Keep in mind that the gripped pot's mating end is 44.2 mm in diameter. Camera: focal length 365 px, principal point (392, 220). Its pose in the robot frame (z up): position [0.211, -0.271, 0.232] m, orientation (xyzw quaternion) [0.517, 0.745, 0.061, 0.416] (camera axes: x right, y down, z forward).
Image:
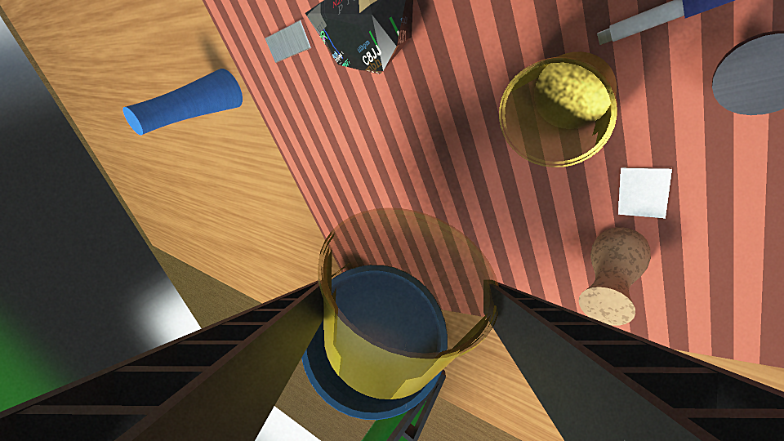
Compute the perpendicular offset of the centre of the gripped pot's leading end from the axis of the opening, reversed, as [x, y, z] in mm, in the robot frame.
[1.2, -3.8, 3.5]
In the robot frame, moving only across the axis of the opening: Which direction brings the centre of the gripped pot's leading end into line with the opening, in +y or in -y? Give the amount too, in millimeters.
3.8 mm -y
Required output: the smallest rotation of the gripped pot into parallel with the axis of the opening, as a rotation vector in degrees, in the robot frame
[3, 34, -7]
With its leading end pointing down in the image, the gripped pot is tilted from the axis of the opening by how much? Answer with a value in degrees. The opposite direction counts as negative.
31
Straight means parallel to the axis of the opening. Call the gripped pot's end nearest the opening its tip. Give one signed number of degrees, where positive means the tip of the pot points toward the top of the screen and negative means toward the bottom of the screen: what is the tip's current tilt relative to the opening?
-31
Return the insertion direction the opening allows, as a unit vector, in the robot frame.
[0.85, -0.19, -0.50]
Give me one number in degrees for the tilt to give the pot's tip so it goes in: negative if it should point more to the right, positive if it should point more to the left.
-14°
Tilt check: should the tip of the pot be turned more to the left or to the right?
right
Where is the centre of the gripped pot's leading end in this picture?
(383, 337)
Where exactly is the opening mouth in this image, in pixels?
(373, 338)
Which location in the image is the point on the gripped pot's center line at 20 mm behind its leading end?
(396, 308)
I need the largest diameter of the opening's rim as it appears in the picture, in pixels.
142
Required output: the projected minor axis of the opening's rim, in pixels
134
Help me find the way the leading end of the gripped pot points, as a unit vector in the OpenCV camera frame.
[-0.22, 0.72, 0.66]
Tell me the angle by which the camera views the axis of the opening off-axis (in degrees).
5
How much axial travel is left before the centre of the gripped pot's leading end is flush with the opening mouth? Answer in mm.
Can't tell exactly when looking along the axis: about 12 to 29 mm. A look from the side would help.
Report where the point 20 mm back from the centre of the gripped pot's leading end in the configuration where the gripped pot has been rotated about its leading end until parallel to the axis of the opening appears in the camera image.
(381, 340)
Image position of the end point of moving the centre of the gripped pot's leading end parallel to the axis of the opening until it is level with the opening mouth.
(385, 335)
